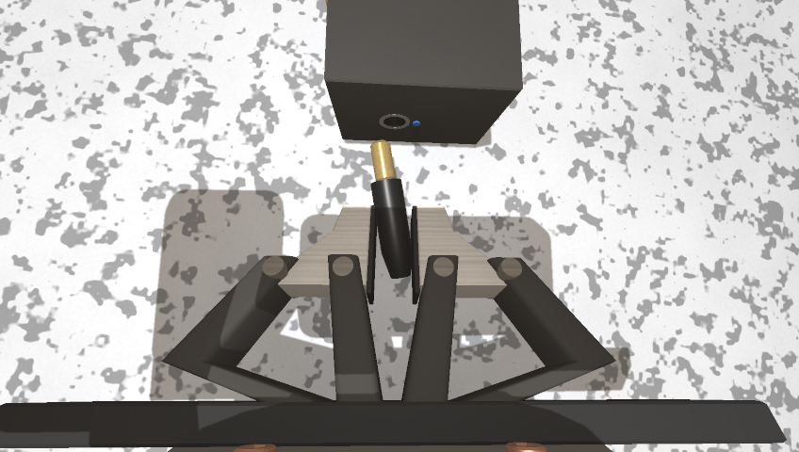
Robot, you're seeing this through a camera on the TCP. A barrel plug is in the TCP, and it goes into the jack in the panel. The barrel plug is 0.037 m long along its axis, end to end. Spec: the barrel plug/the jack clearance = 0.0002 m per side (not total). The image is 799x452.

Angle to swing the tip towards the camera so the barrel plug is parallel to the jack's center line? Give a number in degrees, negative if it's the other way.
-6

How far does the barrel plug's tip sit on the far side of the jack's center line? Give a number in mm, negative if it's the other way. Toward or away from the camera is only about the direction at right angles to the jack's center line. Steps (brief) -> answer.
Tip at (379, 142), jack at (394, 122)
Gap along the axis ≈ 4.0 mm
Pushed straight in, it lands at (379, 128)
Its miss has a component of 6.9 px further from the camera
Scale that way ≈ 1.75 px/mm
Offset = 6.9 / 1.75 = 3.9 mm
Final answer: +3.9

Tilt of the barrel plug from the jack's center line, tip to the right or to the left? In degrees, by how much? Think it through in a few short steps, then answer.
Tip at (379, 142)
30 mm back along its center line: (396, 250)
If it were straight, that would be at (378, 252)
The difference has a component of 18.7 px to the right
At about 3.75 px/mm, that's 18.7 / 3.75 = 5.0 mm
Its tail end leans asin(5.0 / 30) = 10° that way, so its tip points to the left
Final answer: left, 10°

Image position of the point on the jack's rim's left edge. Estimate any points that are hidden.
(383, 121)

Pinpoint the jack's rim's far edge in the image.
(394, 127)

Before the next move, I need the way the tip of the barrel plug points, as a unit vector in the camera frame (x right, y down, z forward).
[-0.15, -0.99, 0.01]

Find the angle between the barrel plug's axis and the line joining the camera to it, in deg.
73°
